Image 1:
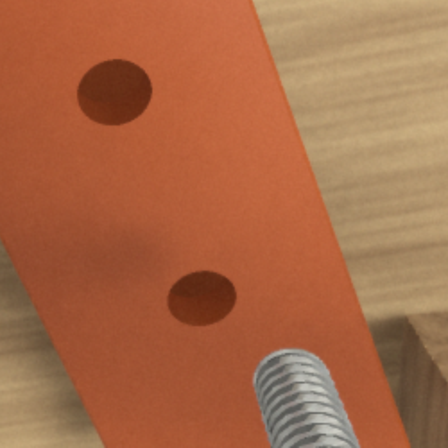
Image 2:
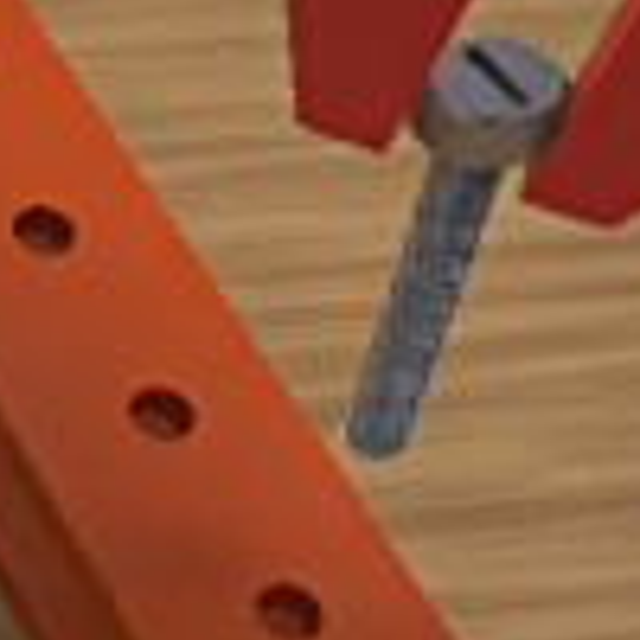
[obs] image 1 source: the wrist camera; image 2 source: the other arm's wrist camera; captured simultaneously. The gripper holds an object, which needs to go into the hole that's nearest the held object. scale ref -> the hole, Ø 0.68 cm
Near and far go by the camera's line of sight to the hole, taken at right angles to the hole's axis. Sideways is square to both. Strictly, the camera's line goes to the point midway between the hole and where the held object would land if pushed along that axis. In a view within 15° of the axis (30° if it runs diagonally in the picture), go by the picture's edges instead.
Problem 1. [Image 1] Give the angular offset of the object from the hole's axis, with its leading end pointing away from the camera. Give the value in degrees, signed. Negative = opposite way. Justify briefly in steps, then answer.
If it were straight, the object would be seen about 45° from end-on
It's seen about 34° from end-on
Its tail end leans 45 - 34 = 11° closer to the camera, so its leading end points farther from the camera
Answer: 11
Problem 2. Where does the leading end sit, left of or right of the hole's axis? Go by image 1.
right
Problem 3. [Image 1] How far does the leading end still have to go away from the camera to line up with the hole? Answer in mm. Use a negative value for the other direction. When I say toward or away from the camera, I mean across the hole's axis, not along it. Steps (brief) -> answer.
Image 1: leading end at (290, 378), hole at (201, 298)
Image 2: leading end at (373, 438), hole at (289, 612)
Let g be the gap along the axis, d the offset away from image 1's camera, and s the offset to the right in image 1
s ≈ 4.6 mm
In image 1 it looks 7.6 mm out along the axis: 0.64 g + 0.76 d - 0.02 s = 7.6
In image 2 it looks 17.4 mm out along the axis: 0.61 g - 0.42 d + 0.67 s = 17.4
Solving: g = 19.3 mm, d = -6.1 mm
Answer: 6.1
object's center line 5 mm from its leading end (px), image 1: (304, 417)
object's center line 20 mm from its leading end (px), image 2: (428, 278)
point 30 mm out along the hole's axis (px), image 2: (412, 434)
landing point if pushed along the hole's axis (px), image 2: (298, 550)
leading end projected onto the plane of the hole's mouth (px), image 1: (228, 236)
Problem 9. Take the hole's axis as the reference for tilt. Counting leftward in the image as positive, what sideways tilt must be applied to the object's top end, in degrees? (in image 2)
-10°
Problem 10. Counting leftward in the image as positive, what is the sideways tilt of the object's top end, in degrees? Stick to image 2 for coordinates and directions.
10°
